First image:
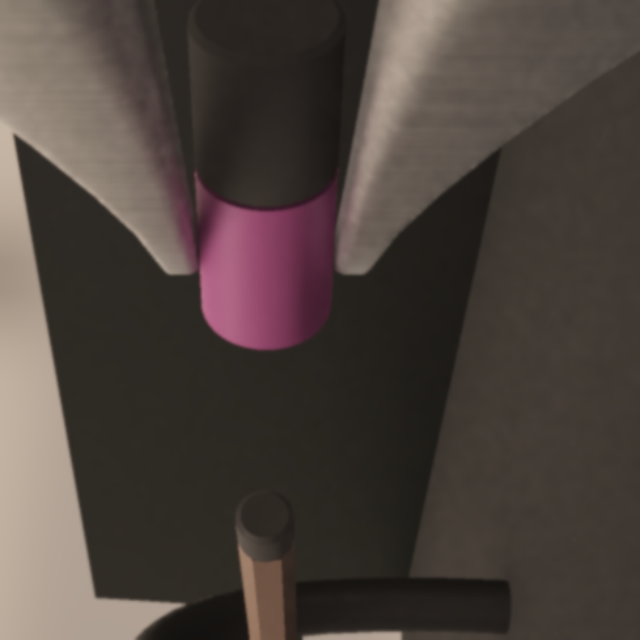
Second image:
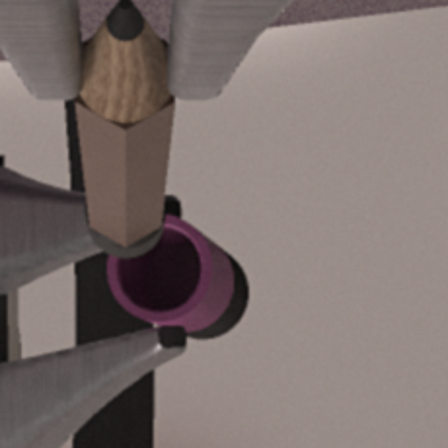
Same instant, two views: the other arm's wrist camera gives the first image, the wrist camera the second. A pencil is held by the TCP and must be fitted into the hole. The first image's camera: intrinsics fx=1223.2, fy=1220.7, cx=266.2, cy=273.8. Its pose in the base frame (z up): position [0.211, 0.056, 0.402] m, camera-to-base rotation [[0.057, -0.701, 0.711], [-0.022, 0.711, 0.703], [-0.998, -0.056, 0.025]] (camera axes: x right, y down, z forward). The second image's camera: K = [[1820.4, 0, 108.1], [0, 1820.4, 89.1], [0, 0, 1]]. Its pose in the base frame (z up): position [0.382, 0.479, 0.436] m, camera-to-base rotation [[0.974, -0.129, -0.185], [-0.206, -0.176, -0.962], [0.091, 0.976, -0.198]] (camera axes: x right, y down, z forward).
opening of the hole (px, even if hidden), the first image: (266, 301)
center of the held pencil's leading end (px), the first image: (264, 515)
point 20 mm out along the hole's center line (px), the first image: (266, 393)
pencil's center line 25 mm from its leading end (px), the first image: (268, 565)
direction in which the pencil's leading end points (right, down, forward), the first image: [-0.03, -0.56, -0.83]
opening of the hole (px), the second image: (159, 267)
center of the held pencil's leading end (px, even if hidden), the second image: (125, 219)
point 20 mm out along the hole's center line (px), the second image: (136, 254)
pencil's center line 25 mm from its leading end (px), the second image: (125, 185)
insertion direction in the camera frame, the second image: [0.21, 0.20, 0.96]
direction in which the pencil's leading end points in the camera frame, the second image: [0.01, 0.24, 0.97]
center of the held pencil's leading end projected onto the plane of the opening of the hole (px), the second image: (199, 267)
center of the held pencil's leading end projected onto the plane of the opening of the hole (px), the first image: (263, 267)

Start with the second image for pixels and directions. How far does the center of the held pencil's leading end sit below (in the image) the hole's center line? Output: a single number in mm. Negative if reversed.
0.2

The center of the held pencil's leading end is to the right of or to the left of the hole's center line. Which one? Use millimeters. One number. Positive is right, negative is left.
6.7

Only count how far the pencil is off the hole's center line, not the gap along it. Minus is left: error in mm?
6.7 mm

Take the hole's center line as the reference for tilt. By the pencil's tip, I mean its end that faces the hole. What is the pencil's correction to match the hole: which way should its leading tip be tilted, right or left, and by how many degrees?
Right, 12 degrees

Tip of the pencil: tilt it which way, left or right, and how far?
12° to the right

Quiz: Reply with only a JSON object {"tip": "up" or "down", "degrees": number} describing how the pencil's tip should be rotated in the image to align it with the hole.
{"tip": "up", "degrees": 2}

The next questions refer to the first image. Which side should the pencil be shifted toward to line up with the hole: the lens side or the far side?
the lens side

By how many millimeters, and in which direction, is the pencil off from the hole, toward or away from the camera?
6.7 mm away from the camera

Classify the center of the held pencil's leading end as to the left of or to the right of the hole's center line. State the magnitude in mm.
0.4 mm left
